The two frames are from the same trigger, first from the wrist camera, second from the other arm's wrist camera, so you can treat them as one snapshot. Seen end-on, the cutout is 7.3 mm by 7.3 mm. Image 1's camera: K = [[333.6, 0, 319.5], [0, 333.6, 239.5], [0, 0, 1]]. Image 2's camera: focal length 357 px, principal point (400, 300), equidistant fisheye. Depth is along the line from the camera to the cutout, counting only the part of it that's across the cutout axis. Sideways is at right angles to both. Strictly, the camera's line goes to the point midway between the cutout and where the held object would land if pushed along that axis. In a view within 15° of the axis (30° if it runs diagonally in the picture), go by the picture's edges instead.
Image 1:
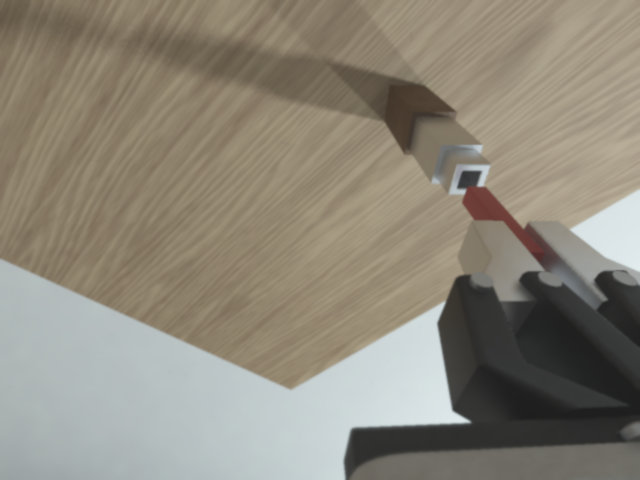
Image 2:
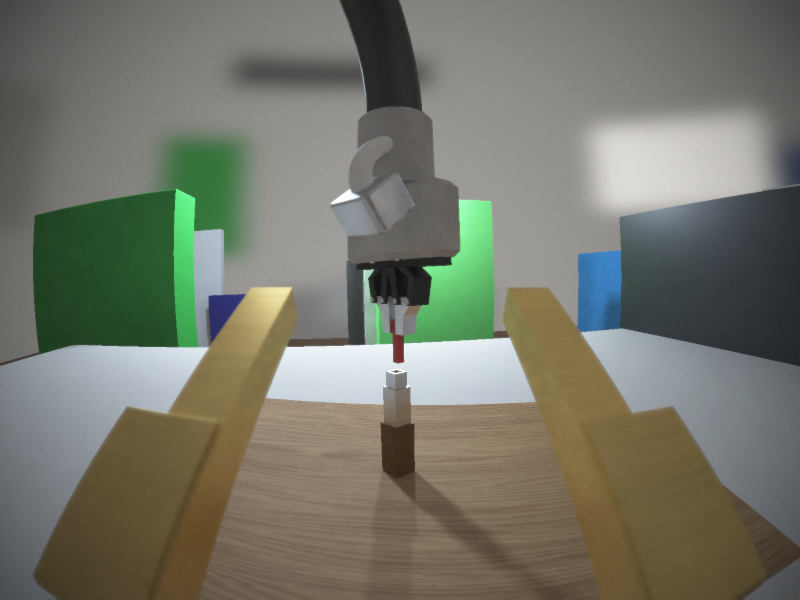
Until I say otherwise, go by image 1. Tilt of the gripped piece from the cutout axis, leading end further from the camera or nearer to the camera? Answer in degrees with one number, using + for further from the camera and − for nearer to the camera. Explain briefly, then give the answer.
If it were straight, the gripped piece would be seen about 40° from end-on
It's seen about 40° from end-on
Its rear end leans 40 - 40 = 0°
Final answer: 0
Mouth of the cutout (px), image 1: (469, 180)
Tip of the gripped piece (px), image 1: (473, 195)
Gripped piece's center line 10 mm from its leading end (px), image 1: (486, 210)
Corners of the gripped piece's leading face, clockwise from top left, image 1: (467, 186), (487, 186), (480, 203), (461, 203)
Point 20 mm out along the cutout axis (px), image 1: (494, 209)
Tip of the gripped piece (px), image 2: (398, 362)
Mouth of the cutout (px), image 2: (396, 371)
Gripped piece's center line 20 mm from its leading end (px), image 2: (398, 338)
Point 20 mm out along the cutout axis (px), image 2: (395, 348)
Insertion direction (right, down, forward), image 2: [0.02, 1.00, 0.07]
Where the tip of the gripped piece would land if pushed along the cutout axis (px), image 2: (398, 371)
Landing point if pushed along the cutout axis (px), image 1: (465, 184)
